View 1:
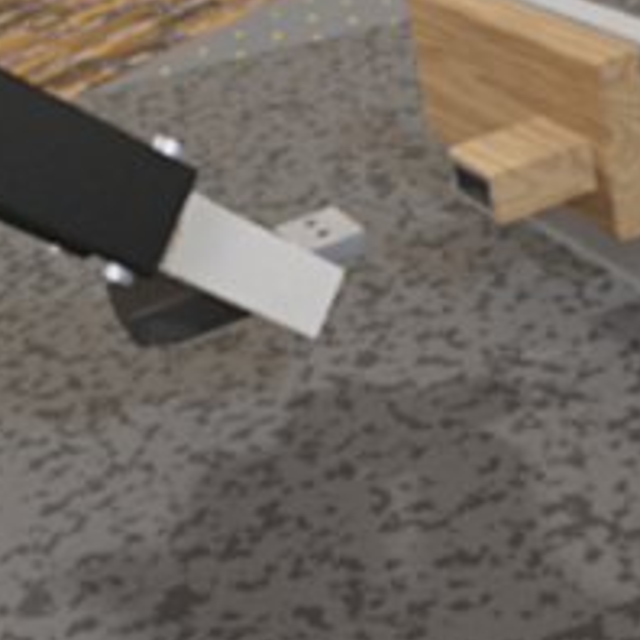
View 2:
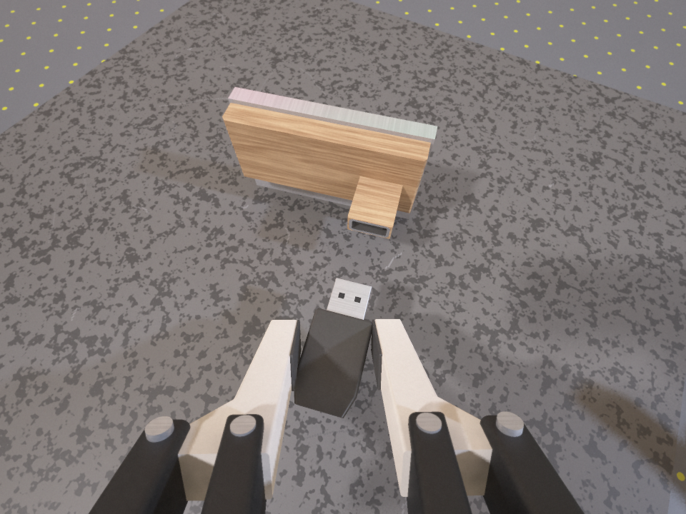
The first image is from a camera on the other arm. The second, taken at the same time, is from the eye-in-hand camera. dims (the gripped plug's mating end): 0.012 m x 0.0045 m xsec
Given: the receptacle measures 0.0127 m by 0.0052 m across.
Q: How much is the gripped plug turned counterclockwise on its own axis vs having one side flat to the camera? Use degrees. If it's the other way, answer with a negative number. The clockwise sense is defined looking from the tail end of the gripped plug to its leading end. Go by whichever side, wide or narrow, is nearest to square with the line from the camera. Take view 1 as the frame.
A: -25
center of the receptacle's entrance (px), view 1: (472, 186)
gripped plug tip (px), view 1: (351, 229)
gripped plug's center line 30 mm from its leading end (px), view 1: (179, 293)
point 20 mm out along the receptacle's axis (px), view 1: (364, 225)
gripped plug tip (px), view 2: (353, 284)
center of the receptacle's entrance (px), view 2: (369, 228)
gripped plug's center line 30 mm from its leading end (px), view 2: (328, 376)
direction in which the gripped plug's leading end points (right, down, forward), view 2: [0.26, -0.86, 0.43]
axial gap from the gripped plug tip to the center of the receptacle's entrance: 22.3 mm
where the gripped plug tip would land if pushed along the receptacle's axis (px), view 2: (368, 228)
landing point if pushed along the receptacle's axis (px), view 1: (472, 185)
